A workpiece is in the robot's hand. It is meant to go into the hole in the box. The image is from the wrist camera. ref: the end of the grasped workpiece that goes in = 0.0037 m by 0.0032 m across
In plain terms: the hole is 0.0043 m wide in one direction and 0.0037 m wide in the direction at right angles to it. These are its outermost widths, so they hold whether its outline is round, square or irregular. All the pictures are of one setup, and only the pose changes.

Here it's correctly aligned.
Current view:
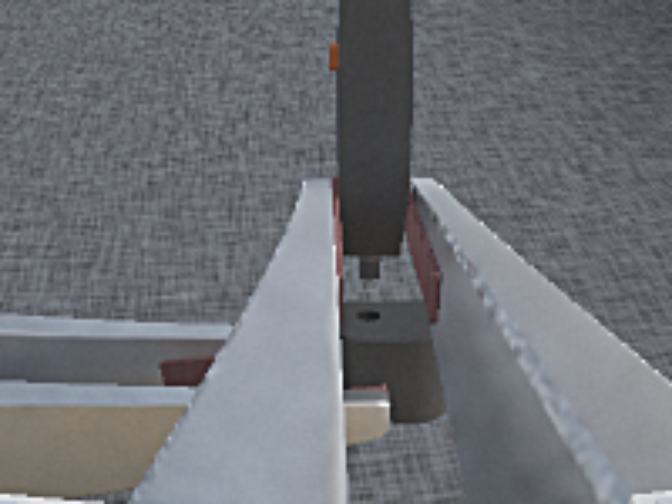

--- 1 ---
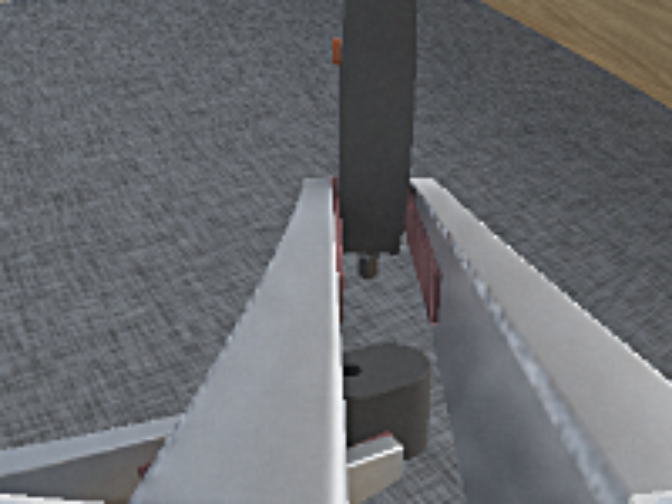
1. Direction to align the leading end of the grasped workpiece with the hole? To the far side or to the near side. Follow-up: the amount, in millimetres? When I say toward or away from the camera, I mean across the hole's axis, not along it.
0.5 mm to the near side

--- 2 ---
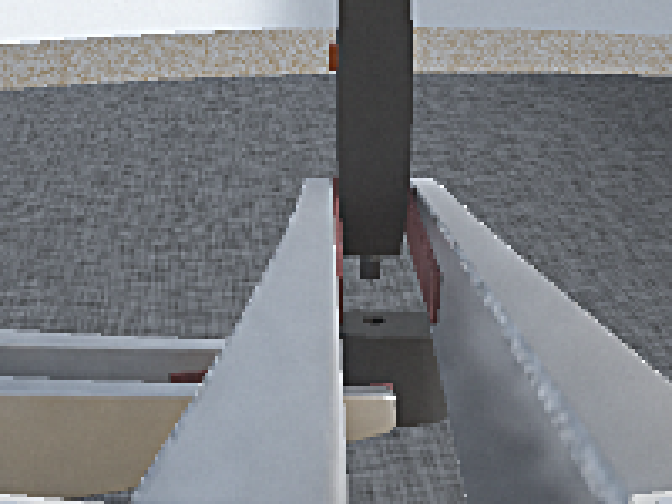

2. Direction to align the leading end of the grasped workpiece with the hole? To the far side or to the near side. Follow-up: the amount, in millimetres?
6.0 mm to the far side

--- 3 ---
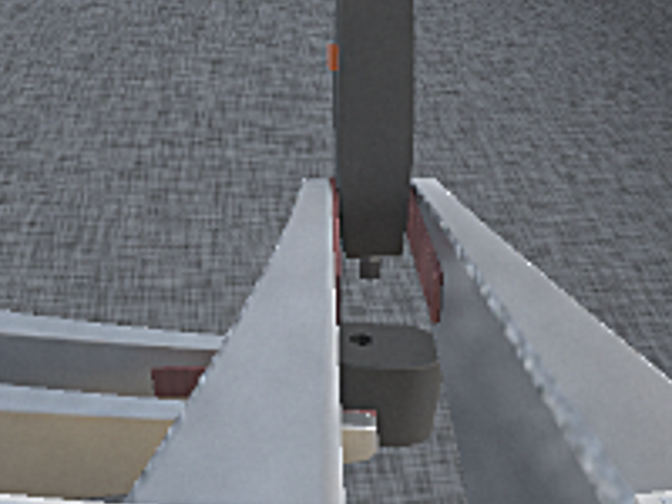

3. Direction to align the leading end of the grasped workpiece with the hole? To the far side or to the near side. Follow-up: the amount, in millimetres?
0.0 mm

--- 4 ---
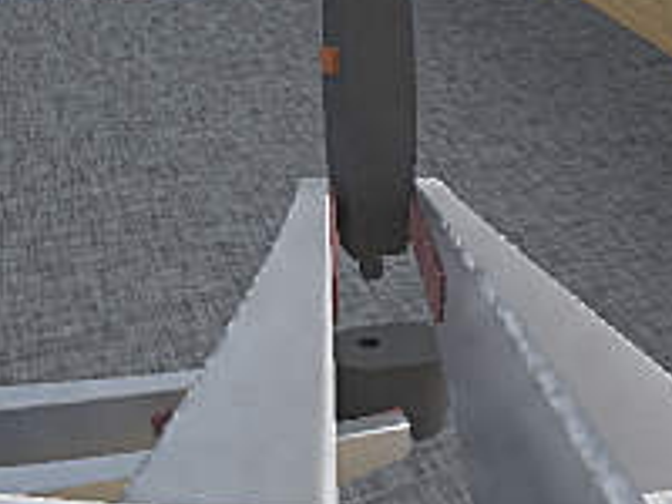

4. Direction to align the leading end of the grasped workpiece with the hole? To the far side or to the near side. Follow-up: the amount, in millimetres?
0.1 mm to the near side

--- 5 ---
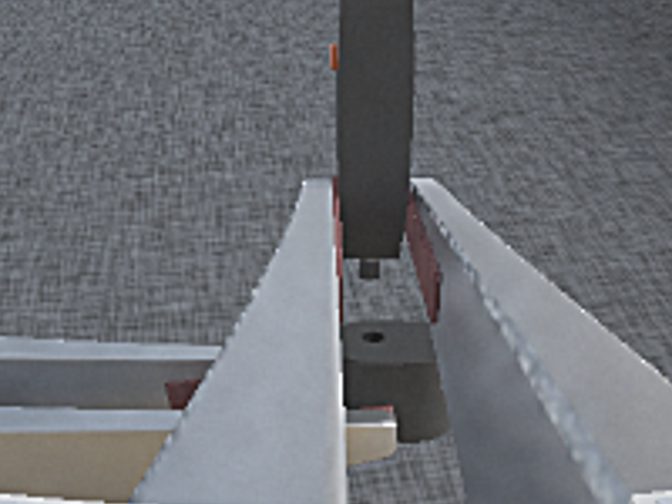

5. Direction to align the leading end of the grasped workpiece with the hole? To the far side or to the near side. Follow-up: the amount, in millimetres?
0.5 mm to the far side
